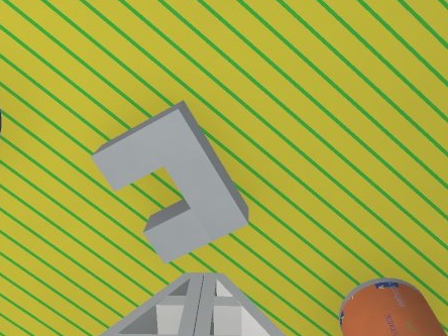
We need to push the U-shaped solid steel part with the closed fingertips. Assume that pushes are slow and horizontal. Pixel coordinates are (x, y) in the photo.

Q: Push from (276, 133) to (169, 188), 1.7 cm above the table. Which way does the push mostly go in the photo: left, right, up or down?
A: left

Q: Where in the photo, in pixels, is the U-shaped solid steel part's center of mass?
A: (178, 181)

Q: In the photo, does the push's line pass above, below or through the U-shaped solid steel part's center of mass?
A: Through it

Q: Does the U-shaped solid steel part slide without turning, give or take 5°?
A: Yes
